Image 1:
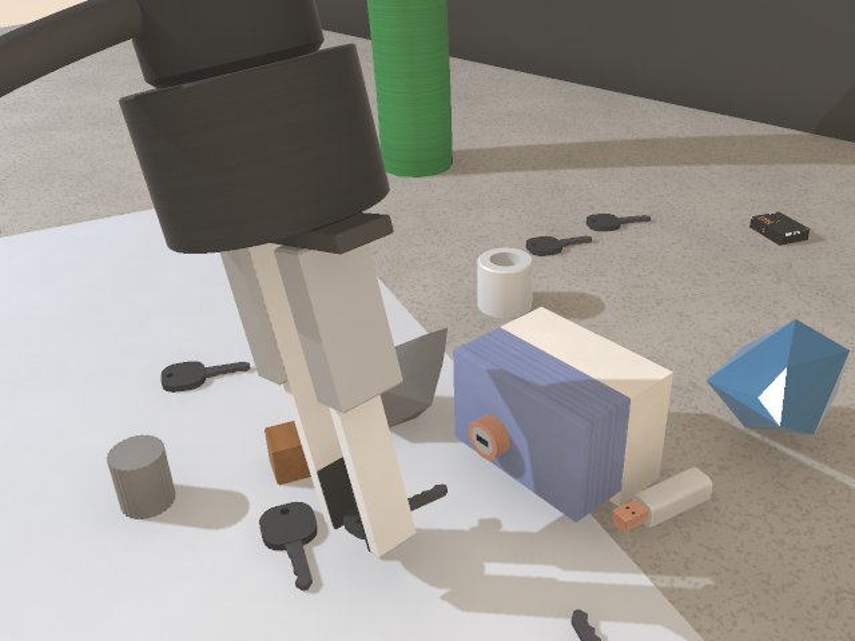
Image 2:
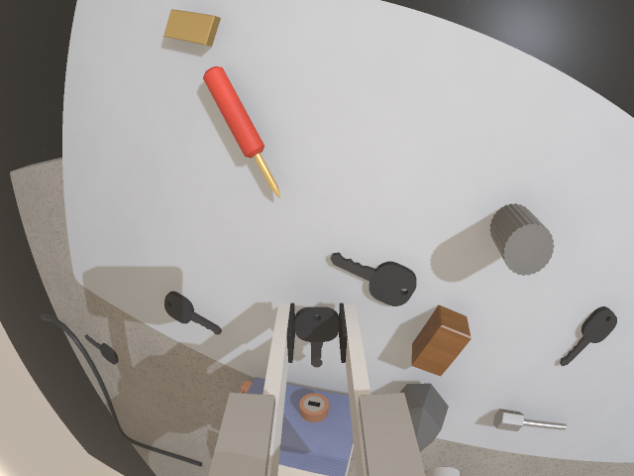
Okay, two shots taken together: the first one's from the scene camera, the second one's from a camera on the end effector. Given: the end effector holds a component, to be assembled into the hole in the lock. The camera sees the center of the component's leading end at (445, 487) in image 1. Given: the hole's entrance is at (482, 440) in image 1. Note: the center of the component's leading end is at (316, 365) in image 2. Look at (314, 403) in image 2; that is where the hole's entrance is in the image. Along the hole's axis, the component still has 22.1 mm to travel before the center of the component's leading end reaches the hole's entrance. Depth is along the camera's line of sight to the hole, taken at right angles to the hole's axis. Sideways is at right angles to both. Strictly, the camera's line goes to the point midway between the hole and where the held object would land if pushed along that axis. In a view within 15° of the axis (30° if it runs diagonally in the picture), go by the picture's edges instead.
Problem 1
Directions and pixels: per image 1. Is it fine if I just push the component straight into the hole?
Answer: No. Swing the component's rear end 6 degrees down in the image and 4 degrees away from the camera, pivoting on its leading end. Turn it 14 degrees clockwise, as seen from its rear end. Move the component 9 mm up in the image and 8 mm toward the camera. Then push it straight in.
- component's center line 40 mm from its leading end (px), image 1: (366, 523)
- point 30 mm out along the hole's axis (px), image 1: (427, 472)
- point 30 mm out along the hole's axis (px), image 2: (313, 371)
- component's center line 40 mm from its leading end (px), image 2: (317, 318)
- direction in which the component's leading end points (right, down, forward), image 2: [0.00, 0.86, 0.51]
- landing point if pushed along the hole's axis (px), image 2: (316, 389)
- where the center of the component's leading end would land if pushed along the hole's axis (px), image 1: (484, 464)
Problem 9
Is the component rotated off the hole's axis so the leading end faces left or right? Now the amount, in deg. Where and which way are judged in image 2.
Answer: 0 degrees
